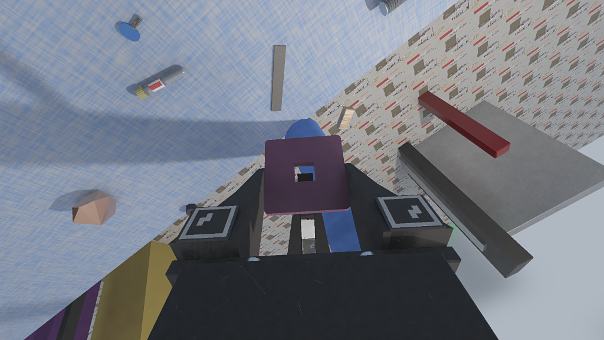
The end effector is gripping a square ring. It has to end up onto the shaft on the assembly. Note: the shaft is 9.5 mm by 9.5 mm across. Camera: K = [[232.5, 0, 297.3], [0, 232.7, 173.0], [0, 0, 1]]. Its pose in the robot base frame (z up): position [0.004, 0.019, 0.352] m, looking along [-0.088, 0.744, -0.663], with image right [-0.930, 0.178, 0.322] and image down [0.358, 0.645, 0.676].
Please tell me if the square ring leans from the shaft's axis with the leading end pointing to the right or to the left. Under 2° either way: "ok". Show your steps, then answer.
Leading end at (304,175)
10 mm back along its center line: (304,167)
If it were straight, that would be at (304,164)
The difference has a component of 0.2 px to the left
At about 1.84 px/mm, that's 0.2 / 1.84 = 0.1 mm
Its tail end leans asin(0.1 / 10) = 1° that way, so its leading end points to the right
Answer: ok
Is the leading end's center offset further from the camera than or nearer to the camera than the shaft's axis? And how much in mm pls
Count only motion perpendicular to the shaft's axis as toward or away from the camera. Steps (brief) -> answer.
Leading end at (304,175), shaft at (305,179)
Gap along the axis ≈ 4.8 mm
Pushed straight on, it lands at (305,179)
Its miss has a component of 0.2 px nearer to the camera
Scale that way ≈ 1.39 px/mm
Offset = 0.2 / 1.39 = 0.1 mm
Answer: 0.1 mm nearer
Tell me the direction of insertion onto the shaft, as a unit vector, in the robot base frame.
[0.08, 0.99, -0.13]
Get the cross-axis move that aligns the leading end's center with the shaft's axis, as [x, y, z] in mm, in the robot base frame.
[-0.1, 0.0, -0.1]
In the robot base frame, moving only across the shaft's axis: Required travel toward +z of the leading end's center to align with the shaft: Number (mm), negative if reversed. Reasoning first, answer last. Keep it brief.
Move to the right ≈ 0.1 mm, along [-0.95, 0.12, 0.30]
Move further from the camera ≈ 0.2 mm, along [-0.31, -0.10, -0.94]
z: 0.1 × 0.3 + 0.2 × -0.94 = -0.2 mm
Answer: -0.2
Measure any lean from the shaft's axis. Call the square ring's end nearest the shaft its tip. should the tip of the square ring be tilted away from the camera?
no
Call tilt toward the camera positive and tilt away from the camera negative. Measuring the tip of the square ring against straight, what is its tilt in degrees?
-11°
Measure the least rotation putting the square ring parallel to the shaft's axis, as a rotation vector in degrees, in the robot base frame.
[10, -1, -4]
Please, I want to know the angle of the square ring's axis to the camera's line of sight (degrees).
24
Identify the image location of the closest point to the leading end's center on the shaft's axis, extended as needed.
(305,175)
